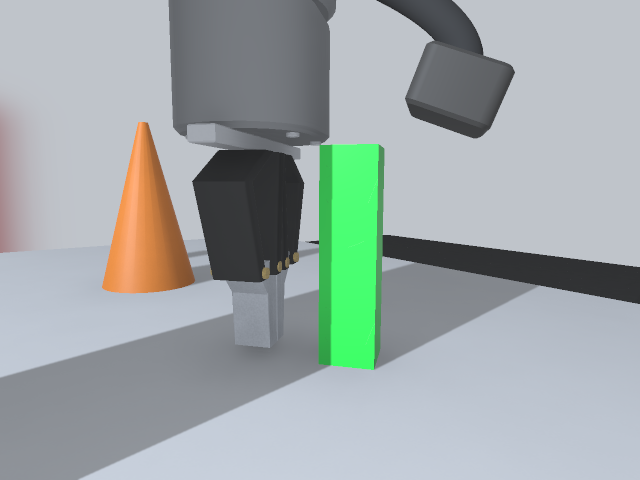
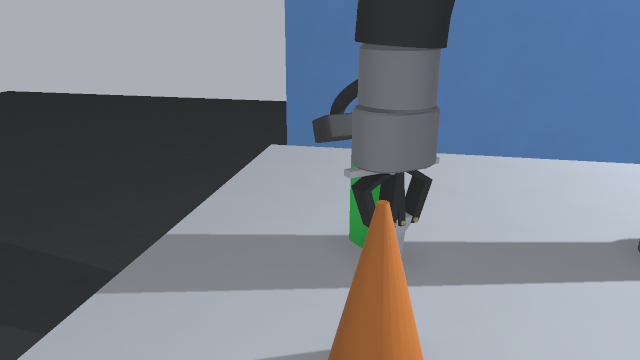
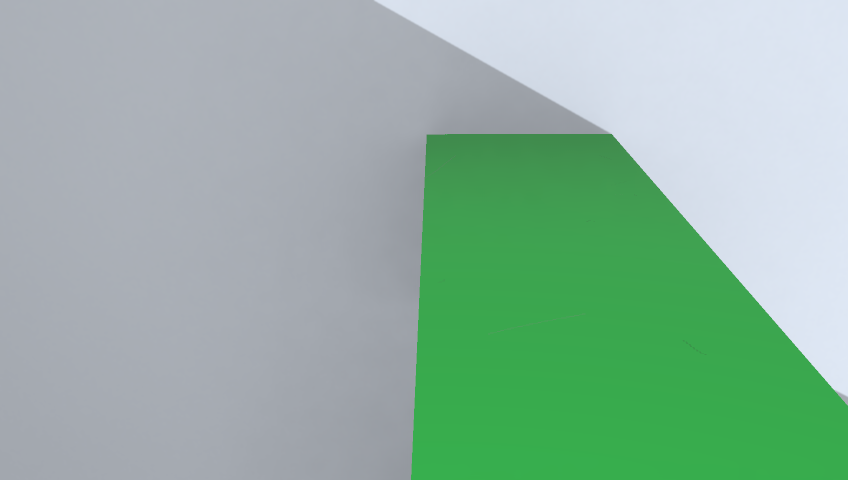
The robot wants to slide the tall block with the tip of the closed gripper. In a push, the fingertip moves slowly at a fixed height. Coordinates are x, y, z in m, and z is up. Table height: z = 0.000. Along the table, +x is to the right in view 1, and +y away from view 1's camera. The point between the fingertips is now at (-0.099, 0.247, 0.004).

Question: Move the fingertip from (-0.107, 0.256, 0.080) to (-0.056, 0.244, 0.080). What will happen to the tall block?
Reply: It starts to tip over.
